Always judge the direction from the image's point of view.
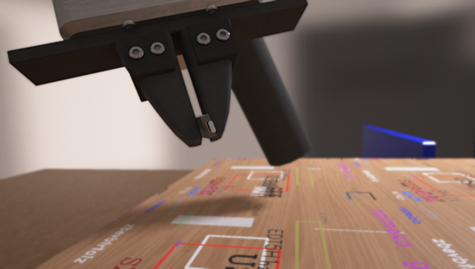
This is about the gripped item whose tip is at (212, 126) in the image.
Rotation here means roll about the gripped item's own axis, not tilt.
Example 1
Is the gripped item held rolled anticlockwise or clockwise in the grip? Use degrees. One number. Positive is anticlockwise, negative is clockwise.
6.1
